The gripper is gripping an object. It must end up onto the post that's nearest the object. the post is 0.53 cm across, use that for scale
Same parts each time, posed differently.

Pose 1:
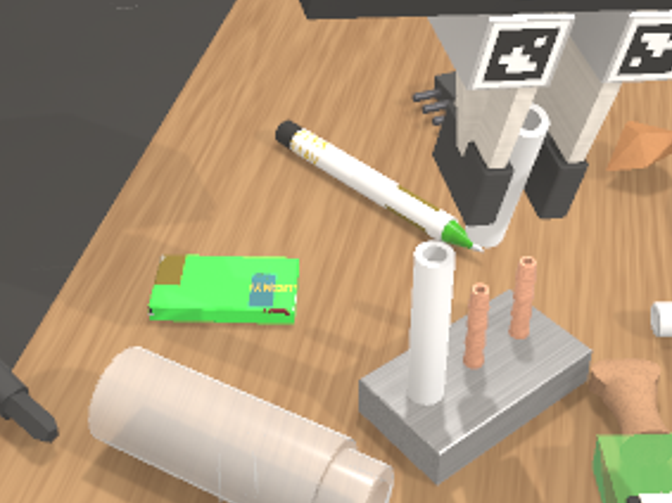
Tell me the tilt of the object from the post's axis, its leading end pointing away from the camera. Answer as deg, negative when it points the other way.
18

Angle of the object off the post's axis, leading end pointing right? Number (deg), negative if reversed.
-8

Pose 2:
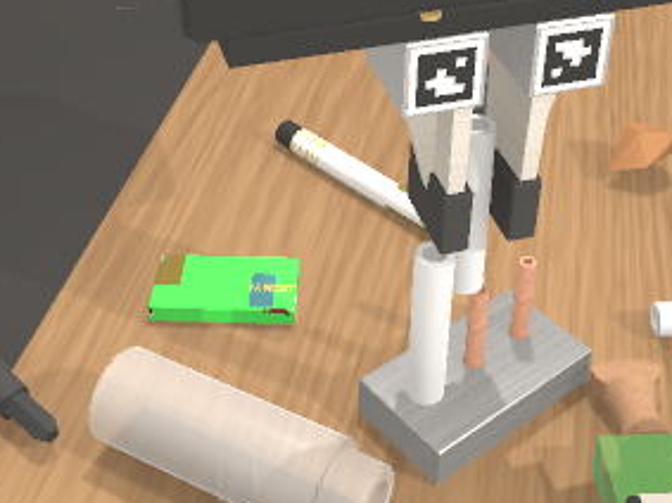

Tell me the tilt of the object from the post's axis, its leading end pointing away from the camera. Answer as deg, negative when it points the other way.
-4

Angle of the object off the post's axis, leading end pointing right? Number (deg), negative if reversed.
1

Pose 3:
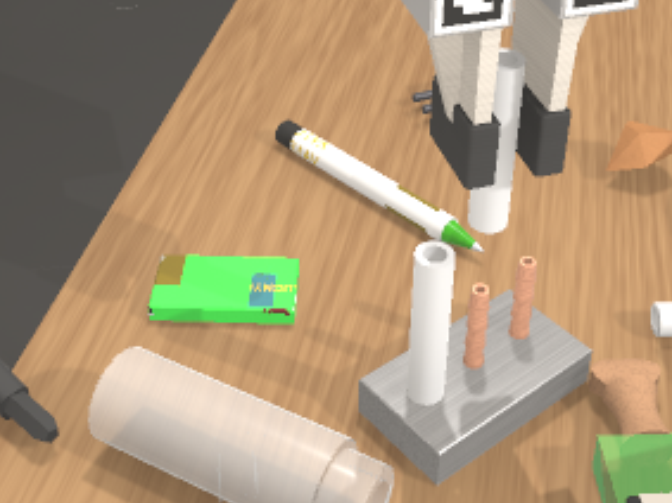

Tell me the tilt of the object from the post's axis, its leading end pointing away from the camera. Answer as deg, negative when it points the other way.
0

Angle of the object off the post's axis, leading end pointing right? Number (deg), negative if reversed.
0

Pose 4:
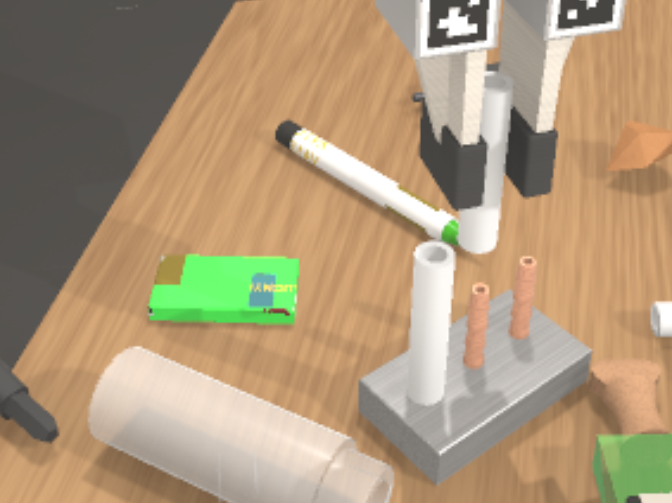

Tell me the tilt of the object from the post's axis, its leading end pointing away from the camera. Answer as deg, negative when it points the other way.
0

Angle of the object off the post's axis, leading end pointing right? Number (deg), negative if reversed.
0

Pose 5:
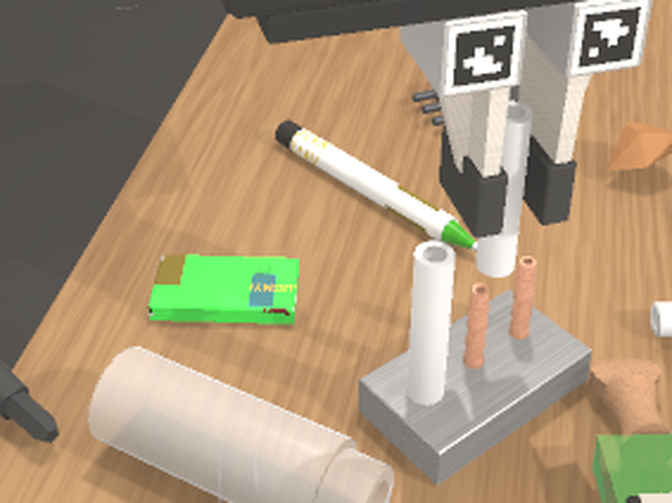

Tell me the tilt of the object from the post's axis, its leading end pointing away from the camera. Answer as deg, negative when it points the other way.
0

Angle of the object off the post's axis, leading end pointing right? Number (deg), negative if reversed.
0

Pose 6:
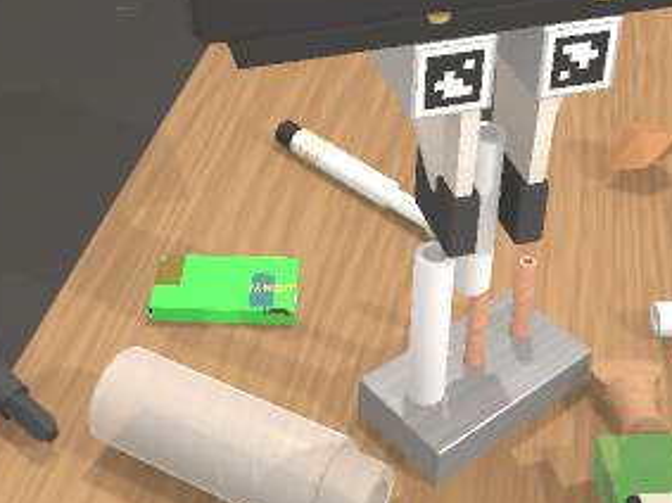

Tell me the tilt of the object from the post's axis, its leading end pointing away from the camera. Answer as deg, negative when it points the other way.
0

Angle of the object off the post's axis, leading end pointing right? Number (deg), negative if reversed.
0

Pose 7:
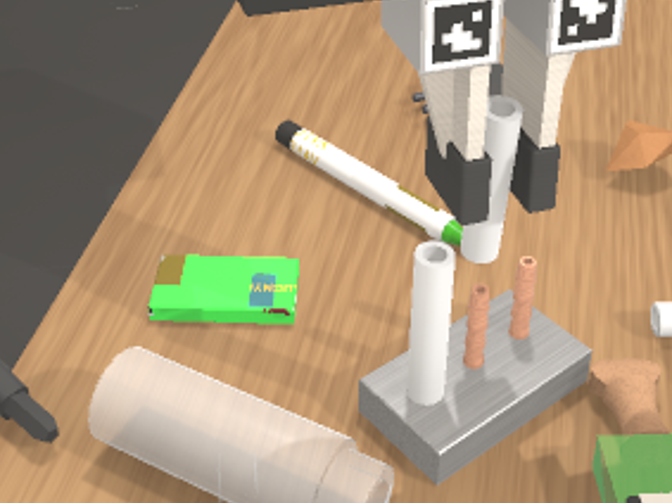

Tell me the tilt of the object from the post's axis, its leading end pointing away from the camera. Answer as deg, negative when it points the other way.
6

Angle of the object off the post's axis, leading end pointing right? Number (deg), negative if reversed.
-2

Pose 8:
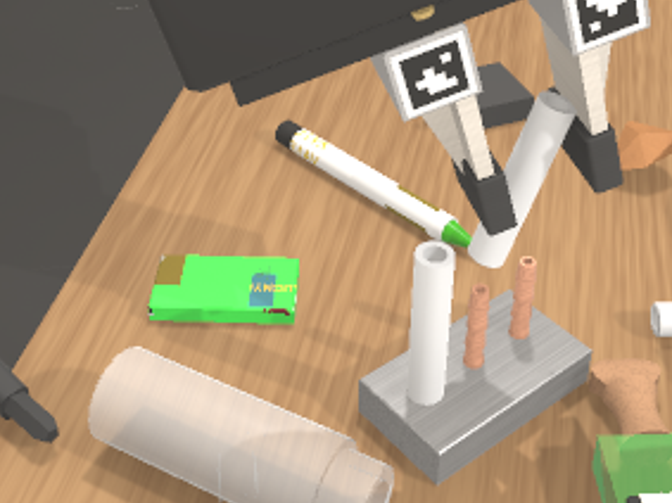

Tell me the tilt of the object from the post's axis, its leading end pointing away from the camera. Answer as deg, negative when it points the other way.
-7

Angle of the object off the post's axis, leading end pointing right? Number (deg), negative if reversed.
-16
